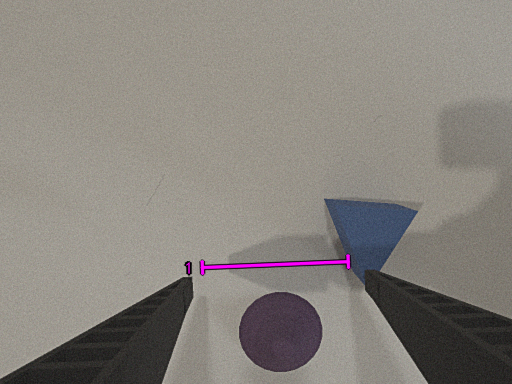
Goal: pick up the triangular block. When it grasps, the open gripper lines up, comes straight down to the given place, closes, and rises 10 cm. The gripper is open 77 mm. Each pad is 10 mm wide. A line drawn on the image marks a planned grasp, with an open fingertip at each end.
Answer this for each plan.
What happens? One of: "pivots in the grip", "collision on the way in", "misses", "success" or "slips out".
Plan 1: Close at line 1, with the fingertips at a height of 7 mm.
collision on the way in
